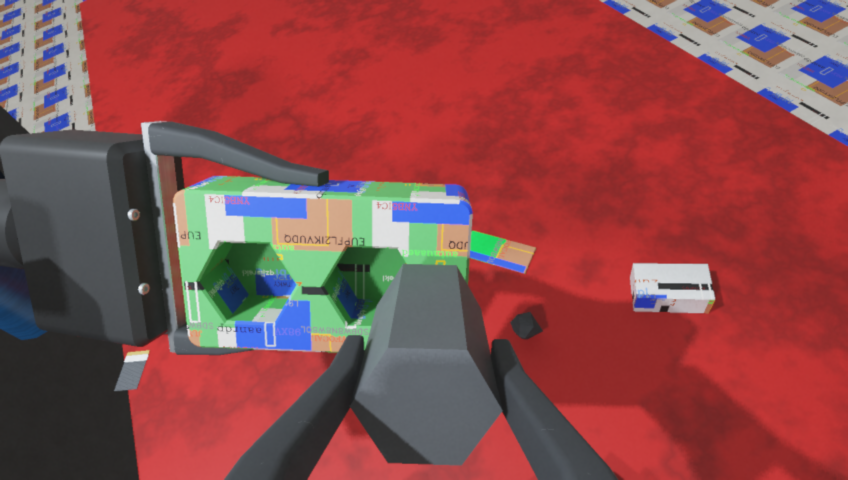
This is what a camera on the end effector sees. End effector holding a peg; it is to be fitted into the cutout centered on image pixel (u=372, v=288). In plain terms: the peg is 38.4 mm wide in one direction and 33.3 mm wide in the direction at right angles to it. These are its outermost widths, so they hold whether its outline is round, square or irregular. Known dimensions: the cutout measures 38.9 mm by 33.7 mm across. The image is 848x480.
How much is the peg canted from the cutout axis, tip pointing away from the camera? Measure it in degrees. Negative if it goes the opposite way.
1

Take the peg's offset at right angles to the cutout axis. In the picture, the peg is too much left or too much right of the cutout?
Too much right
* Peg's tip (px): (428,307)
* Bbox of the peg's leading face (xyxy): [379, 263, 478, 348]
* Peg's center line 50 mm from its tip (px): (426,380)
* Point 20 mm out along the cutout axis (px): (365,310)
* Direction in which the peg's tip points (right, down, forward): [0.02, -0.28, 0.96]
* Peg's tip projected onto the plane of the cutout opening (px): (429,291)
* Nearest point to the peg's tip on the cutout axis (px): (367,304)
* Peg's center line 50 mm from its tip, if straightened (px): (427,383)
